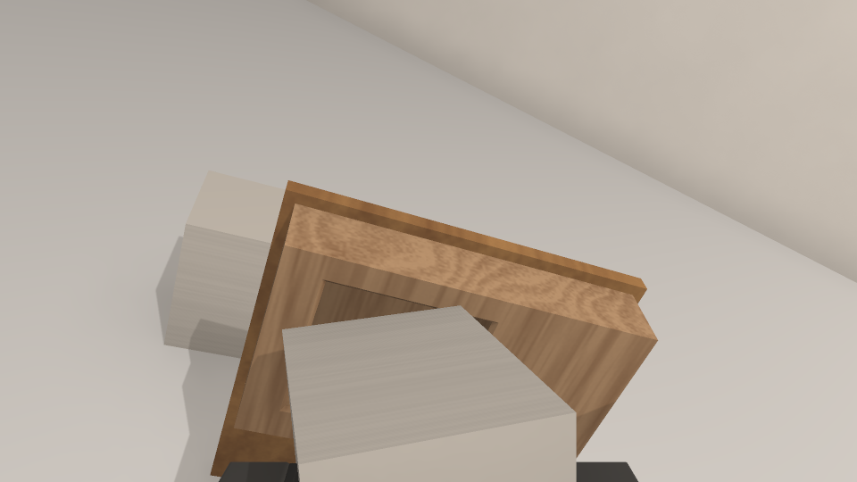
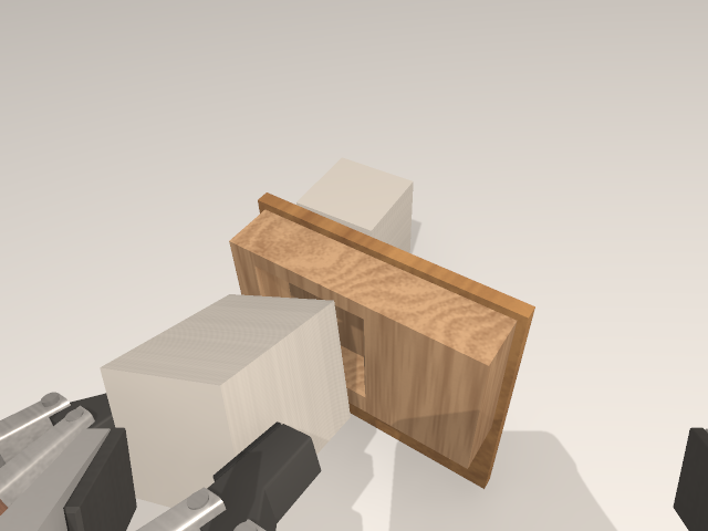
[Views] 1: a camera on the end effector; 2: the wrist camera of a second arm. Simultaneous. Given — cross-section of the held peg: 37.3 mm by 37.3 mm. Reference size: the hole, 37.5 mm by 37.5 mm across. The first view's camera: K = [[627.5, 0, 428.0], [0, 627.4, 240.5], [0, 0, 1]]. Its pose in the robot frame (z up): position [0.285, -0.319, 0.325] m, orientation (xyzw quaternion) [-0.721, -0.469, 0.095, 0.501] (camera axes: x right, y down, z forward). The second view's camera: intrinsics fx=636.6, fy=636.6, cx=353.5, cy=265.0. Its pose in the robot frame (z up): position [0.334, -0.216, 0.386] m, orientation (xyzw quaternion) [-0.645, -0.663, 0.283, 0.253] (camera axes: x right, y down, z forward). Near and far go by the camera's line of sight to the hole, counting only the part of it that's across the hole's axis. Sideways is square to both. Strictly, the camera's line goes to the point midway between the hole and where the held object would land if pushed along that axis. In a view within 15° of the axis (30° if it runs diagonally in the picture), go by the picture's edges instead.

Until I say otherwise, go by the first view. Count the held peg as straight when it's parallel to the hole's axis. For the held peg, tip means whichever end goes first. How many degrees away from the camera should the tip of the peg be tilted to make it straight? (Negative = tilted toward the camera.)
-21°
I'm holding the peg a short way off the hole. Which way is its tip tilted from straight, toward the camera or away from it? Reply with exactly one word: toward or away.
away
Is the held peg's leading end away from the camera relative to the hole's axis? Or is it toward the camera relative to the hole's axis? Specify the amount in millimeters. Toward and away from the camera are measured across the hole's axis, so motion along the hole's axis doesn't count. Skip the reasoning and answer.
0.5 mm toward
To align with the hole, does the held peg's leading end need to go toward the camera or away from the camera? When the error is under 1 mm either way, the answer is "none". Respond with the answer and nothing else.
none
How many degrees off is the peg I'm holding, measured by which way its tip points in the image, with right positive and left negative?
-11°
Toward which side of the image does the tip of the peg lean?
Left
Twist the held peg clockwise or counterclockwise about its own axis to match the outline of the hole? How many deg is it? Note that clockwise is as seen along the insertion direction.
19 degrees clockwise
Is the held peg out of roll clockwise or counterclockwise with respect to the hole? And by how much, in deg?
19 degrees counterclockwise
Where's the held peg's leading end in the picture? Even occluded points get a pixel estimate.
x=380, y=400
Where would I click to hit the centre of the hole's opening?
x=385, y=368
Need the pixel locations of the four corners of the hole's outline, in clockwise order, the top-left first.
x=325, y=284, x=492, y=325, x=434, y=438, x=284, y=408
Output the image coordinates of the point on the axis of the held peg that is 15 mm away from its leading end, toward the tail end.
x=395, y=434
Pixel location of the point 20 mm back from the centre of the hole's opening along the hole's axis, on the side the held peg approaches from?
x=385, y=438
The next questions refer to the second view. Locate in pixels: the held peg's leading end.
x=289, y=354
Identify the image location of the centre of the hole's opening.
x=312, y=333
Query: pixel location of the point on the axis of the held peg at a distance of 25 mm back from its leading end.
x=239, y=393
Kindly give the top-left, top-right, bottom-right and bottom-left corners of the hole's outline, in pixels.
x=257, y=269, x=360, y=320, x=363, y=394, x=272, y=344
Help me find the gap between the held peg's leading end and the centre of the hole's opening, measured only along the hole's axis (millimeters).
10.3
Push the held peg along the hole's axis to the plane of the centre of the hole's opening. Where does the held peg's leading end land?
x=309, y=332
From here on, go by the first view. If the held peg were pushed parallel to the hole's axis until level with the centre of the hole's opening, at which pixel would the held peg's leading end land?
x=380, y=366
